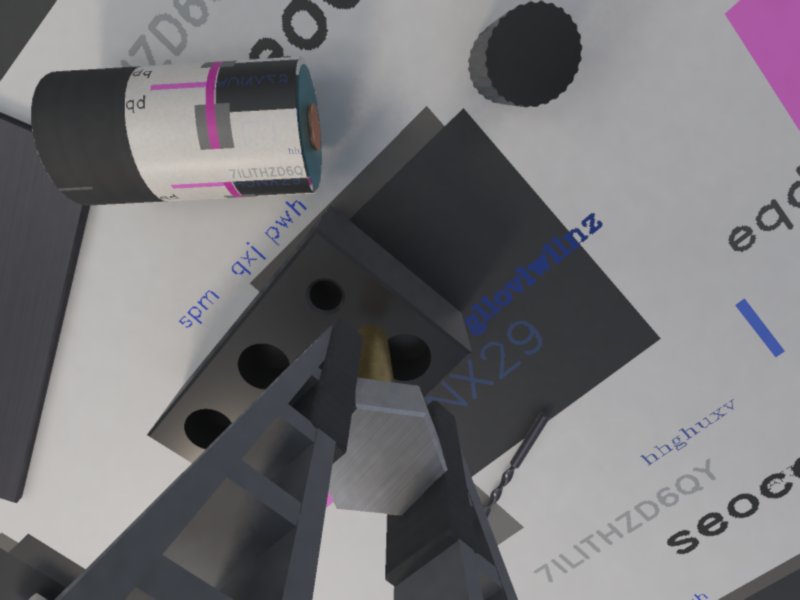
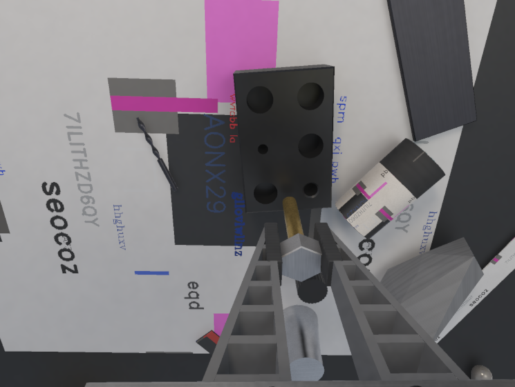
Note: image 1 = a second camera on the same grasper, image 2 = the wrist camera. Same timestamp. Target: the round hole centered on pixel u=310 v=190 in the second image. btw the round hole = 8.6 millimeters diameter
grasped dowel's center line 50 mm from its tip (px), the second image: [300, 260]
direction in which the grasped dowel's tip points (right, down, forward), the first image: [-0.08, -0.28, 0.96]
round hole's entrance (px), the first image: [325, 296]
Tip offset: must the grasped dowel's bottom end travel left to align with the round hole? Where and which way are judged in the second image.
no
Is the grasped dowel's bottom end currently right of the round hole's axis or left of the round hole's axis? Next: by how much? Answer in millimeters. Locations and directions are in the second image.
left, 14 mm
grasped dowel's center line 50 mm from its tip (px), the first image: [379, 451]
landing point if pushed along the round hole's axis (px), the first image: [372, 322]
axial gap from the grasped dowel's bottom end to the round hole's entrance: 10 mm
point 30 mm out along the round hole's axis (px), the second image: [319, 212]
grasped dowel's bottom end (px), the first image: [370, 339]
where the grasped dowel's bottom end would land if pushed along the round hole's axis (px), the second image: [287, 195]
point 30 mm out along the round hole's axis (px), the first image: [306, 349]
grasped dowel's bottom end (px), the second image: [289, 202]
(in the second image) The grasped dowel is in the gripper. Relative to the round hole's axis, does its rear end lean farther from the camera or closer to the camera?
farther
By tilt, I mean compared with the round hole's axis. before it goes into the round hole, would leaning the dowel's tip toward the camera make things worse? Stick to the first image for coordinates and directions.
no
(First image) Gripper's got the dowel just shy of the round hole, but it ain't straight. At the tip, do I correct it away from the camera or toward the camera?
Toward
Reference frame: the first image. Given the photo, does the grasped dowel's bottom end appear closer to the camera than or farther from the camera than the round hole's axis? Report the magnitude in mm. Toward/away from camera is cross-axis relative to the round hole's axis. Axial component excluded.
farther, 4 mm
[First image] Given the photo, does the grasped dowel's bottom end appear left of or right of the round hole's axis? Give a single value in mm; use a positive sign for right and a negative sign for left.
14
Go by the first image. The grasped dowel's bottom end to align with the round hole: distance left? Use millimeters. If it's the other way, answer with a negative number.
14
